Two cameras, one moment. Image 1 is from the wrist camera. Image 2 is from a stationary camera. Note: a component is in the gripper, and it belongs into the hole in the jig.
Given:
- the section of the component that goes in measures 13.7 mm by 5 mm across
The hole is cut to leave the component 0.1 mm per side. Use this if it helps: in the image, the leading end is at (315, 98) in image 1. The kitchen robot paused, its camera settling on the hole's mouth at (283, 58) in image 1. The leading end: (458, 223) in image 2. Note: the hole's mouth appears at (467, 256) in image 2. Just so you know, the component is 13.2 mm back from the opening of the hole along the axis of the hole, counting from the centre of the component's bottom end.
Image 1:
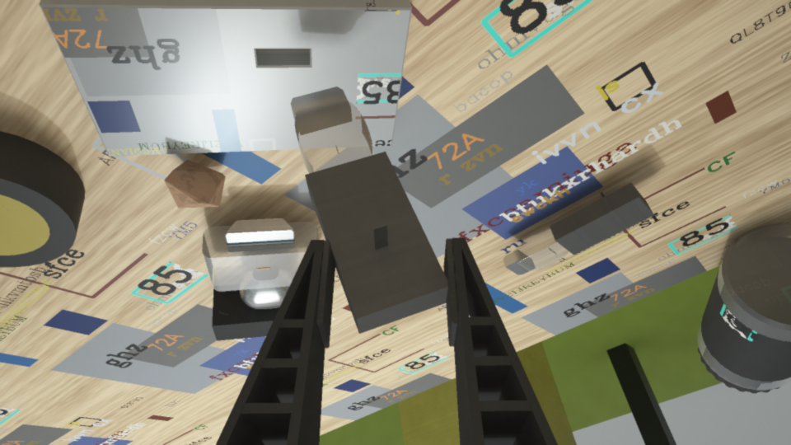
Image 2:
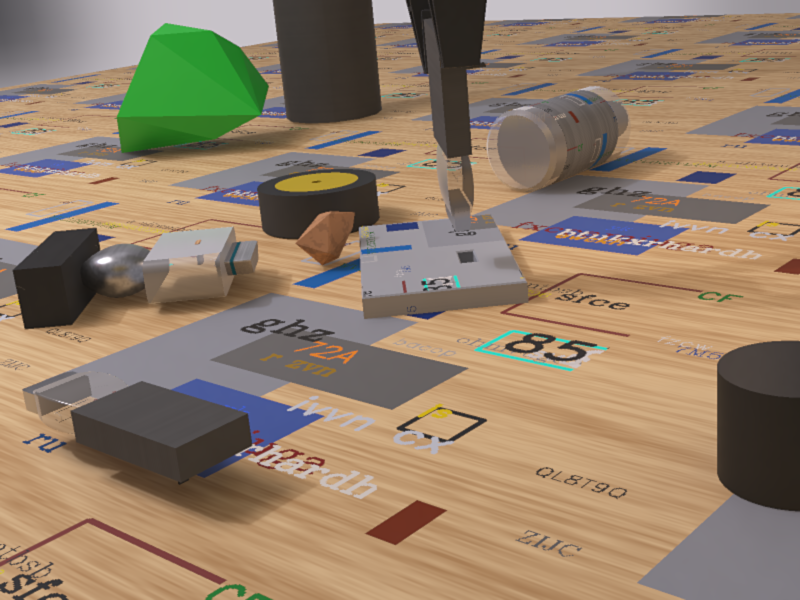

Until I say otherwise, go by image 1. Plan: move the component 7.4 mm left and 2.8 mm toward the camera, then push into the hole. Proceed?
No. Swing the component's tail end 12° left, pivoting on its leading end. Roll it 7° clockwise, as seen from its tail end. Then make that move, and push it straight in.
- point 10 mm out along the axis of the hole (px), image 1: (285, 82)
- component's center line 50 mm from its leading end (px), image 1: (381, 256)
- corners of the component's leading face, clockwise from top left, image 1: (292, 97), (336, 86), (338, 98), (295, 110)
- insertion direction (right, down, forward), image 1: [-0.16, -0.80, 0.58]
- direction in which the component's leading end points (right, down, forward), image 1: [-0.35, -0.78, 0.52]
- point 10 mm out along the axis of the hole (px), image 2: (465, 226)
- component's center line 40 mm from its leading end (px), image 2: (449, 102)
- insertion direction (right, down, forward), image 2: [0.09, 0.95, 0.31]
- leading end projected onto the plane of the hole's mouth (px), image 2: (461, 263)
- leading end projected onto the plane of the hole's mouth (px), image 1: (312, 65)
